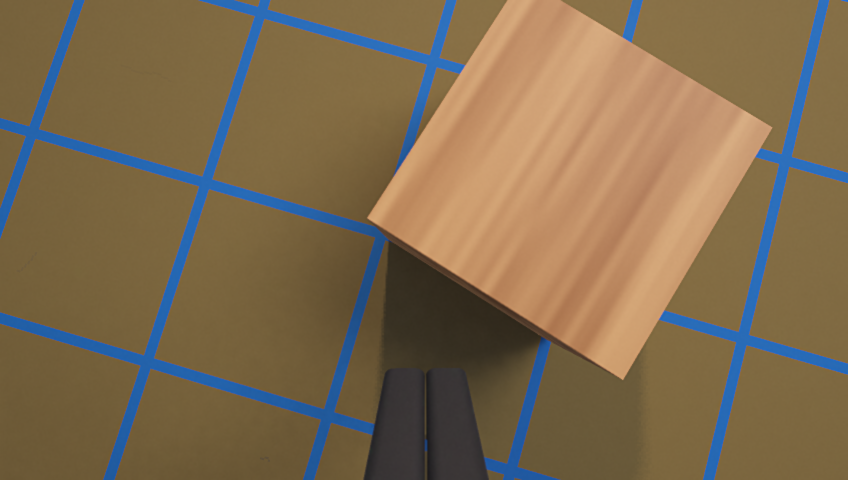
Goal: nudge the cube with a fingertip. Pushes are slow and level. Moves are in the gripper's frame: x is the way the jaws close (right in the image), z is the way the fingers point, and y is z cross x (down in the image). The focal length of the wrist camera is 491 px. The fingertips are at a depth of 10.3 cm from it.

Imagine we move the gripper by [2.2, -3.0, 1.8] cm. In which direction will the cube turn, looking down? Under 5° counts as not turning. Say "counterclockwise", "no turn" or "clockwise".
no turn

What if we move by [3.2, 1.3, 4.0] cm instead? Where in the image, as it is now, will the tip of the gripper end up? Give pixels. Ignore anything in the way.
[535, 329]

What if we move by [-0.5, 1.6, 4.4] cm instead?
[407, 333]
